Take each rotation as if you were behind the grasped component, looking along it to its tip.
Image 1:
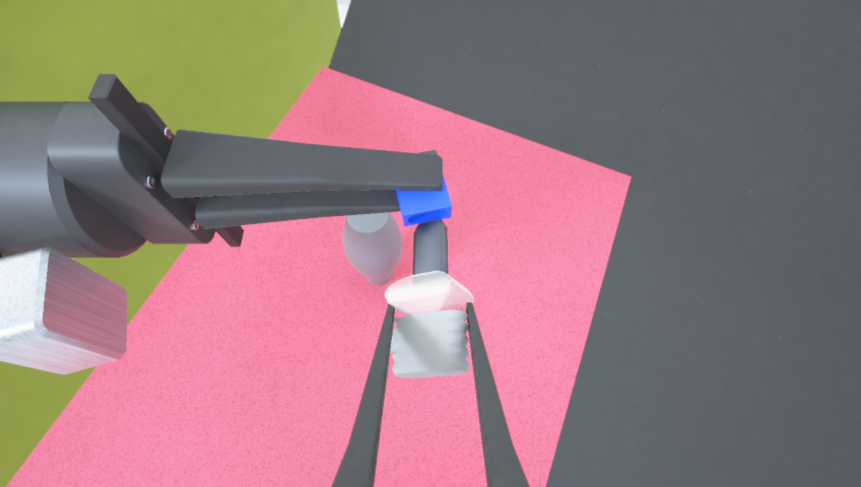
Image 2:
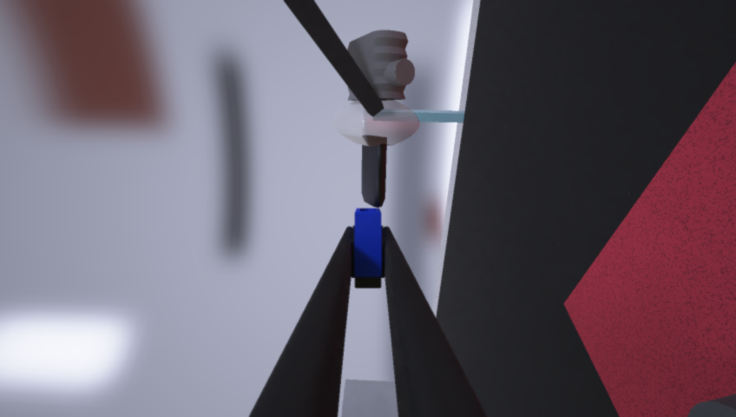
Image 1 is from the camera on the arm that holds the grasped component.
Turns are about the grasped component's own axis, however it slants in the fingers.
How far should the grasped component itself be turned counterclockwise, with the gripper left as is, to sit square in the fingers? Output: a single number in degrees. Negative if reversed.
-27.4

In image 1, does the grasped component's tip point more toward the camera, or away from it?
Away
